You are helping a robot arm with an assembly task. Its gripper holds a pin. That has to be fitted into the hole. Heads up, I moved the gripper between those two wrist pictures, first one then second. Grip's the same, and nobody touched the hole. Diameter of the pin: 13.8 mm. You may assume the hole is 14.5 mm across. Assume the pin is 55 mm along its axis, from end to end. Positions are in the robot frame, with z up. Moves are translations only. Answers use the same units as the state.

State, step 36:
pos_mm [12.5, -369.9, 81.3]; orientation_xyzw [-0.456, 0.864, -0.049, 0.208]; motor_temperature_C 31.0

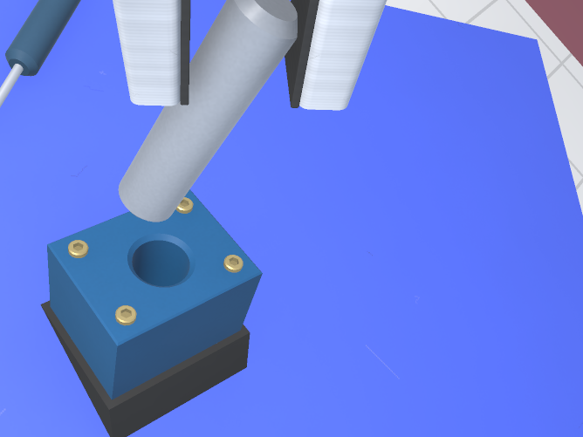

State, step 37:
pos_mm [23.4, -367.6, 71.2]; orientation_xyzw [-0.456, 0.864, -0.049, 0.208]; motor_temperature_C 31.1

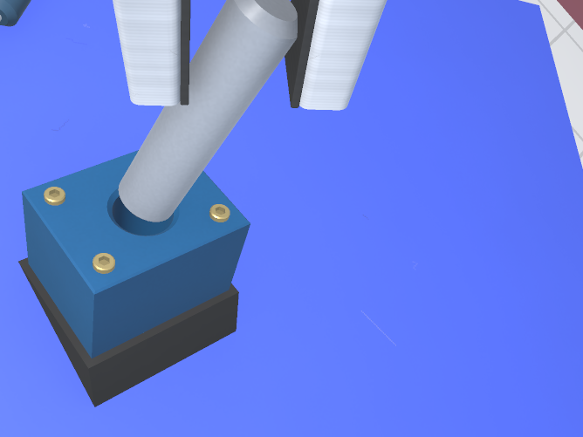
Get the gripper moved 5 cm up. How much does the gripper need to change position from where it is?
[0.0, 0.0, 50.0]
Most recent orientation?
[-0.456, 0.864, -0.049, 0.208]
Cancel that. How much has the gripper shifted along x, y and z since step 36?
[10.9, 2.3, -10.1]
